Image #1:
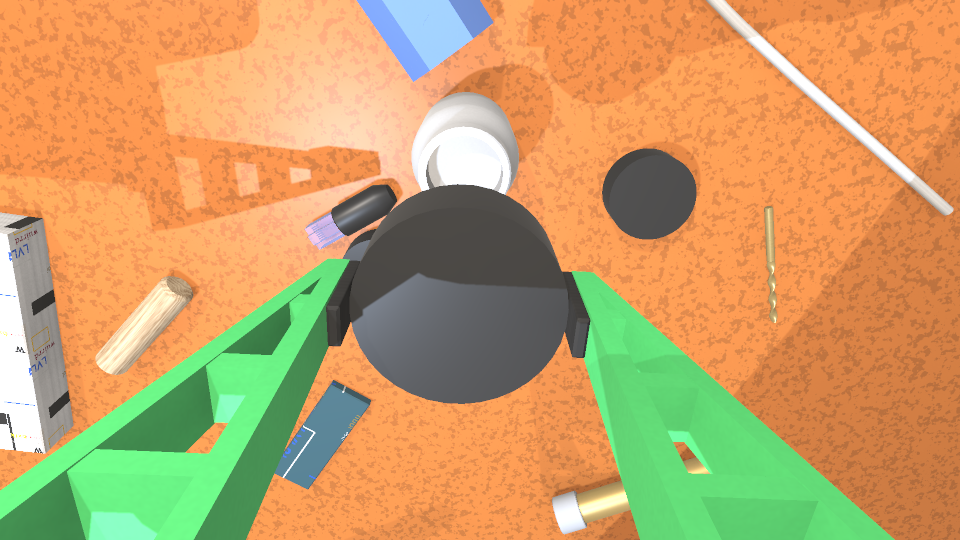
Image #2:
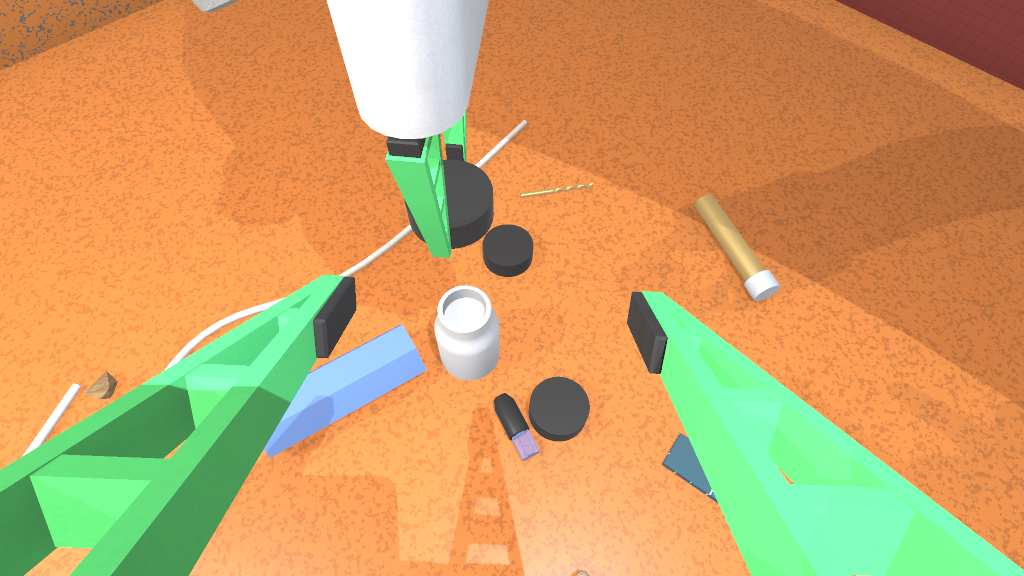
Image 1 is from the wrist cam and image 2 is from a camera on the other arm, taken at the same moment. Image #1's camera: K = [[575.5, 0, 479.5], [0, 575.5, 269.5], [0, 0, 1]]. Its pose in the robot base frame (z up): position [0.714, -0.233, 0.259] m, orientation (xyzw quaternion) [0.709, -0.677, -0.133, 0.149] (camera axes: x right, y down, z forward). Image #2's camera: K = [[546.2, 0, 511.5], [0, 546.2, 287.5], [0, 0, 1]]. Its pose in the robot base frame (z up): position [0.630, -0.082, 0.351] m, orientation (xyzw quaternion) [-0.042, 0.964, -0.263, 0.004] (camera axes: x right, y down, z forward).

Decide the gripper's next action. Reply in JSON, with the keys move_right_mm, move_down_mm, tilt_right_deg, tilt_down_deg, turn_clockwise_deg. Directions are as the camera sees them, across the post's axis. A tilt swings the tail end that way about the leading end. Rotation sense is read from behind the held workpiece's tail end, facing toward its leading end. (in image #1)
{"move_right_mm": -0.3, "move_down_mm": 0.5, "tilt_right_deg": 0, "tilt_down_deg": 0, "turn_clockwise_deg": 0}
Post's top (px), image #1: (464, 174)
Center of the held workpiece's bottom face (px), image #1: (460, 277)
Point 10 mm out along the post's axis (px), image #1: (464, 182)
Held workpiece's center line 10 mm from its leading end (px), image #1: (459, 299)
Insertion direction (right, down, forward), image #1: [-0.01, -0.39, 0.92]
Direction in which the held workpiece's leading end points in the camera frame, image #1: [-0.02, -0.39, 0.92]
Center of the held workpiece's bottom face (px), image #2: (451, 214)
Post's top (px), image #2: (464, 307)
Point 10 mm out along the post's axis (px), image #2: (463, 299)
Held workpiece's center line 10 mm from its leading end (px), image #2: (449, 200)
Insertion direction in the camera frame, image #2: [-0.01, 0.51, 0.86]
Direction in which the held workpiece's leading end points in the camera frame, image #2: [-0.01, 0.51, 0.86]
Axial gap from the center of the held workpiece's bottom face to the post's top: 88.4 mm
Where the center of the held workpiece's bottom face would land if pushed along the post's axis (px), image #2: (463, 307)
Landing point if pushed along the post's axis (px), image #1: (465, 173)
